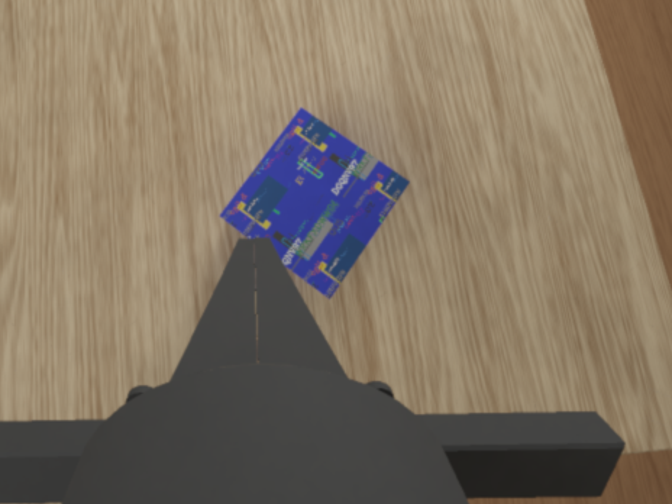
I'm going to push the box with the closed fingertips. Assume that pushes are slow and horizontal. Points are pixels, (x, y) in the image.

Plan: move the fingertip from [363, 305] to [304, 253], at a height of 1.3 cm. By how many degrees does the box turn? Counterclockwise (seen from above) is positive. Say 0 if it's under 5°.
-15
